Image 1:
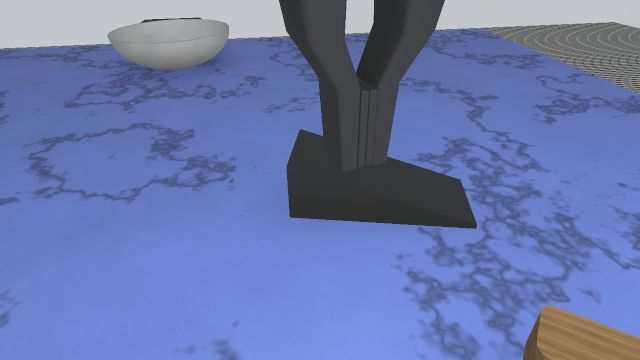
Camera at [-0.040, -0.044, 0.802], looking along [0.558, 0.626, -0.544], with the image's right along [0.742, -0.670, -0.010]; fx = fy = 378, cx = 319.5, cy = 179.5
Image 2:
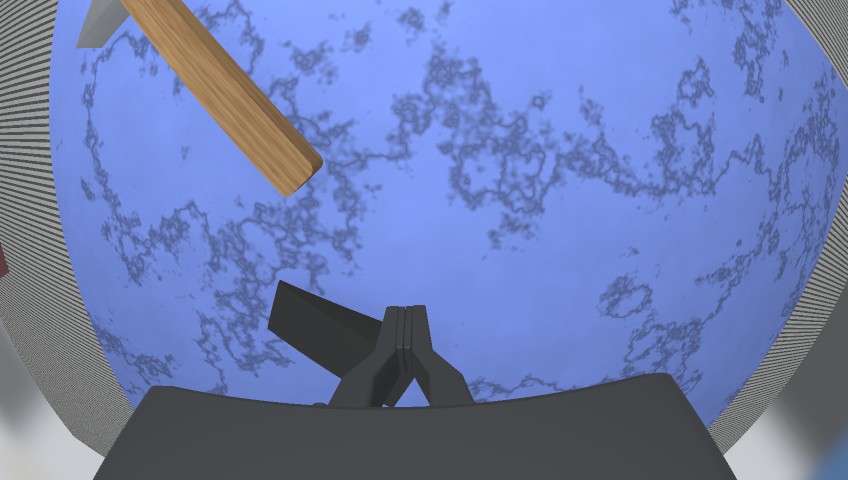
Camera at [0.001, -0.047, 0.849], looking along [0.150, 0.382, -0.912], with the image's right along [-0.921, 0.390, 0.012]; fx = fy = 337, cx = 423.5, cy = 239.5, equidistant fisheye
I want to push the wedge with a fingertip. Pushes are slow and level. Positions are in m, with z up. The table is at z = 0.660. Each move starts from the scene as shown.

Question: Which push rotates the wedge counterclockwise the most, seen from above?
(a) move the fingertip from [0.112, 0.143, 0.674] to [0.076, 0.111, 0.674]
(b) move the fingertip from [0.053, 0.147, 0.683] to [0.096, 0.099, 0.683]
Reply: (a)

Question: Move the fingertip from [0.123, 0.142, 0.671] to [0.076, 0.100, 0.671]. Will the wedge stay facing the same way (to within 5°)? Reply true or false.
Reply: false
